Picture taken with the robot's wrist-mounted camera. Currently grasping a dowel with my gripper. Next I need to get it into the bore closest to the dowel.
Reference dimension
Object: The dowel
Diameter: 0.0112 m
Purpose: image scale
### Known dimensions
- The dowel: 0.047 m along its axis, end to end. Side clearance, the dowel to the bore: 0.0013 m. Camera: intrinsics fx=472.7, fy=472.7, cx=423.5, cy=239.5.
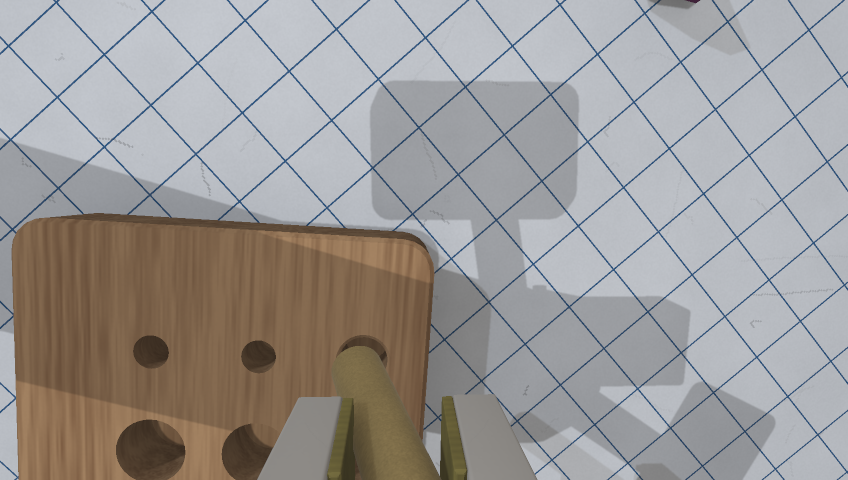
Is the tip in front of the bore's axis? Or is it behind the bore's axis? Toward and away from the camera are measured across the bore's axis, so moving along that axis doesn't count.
in front

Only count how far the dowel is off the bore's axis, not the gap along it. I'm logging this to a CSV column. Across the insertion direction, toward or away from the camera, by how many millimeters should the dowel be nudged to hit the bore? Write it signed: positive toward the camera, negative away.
-10.1

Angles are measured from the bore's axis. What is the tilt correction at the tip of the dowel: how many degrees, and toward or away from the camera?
5° away from the camera

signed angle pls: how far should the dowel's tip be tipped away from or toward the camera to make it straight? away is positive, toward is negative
+5°

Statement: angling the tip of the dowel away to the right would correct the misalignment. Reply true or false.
true

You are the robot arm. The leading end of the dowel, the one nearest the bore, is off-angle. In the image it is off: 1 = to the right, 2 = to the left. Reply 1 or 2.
2

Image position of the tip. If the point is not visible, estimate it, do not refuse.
(355, 366)

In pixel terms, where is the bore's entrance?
(363, 361)

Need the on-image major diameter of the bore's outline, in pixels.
48 px

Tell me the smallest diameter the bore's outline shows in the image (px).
46 px

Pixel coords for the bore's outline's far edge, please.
(358, 384)

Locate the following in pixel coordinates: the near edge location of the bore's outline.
(368, 338)

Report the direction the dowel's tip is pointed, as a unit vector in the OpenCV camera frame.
[-0.33, -0.25, 0.91]

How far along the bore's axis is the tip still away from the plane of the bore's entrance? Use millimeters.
29.6 mm

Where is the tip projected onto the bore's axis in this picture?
(353, 409)

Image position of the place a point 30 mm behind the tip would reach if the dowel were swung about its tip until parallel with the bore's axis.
(339, 437)

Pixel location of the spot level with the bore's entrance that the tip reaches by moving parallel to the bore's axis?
(364, 327)

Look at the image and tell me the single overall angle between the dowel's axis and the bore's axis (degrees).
18 degrees

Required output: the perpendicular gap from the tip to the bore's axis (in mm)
10.2 mm
